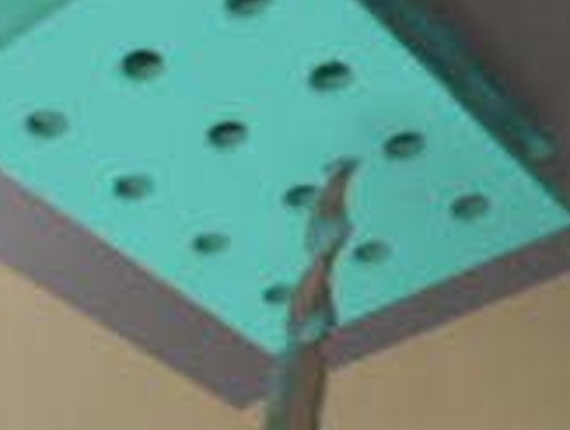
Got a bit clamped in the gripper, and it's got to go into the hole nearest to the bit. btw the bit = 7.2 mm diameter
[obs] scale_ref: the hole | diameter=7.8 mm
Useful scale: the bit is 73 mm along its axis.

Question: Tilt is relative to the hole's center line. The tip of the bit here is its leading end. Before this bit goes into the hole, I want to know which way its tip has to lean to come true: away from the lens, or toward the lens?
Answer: Toward the lens
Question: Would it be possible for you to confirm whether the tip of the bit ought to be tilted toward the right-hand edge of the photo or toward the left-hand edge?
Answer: It ought to be tilted toward the left-hand edge.
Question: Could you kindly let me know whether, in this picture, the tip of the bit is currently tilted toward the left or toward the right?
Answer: The tip is tilted toward the right.
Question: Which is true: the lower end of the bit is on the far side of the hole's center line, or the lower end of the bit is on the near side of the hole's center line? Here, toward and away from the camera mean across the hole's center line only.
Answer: Far side
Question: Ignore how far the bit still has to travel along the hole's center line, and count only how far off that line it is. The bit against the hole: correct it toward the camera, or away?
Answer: toward the camera
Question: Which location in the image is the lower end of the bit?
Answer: (341, 164)
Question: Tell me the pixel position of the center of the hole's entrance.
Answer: (333, 80)
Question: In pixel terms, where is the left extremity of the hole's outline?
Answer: (311, 82)
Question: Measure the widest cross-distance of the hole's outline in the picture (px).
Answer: 43 px
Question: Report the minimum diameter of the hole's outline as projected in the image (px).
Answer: 30 px
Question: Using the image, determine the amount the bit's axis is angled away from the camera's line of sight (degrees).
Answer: 40 degrees
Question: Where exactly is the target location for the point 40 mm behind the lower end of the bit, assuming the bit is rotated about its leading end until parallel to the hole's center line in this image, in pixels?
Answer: (371, 393)
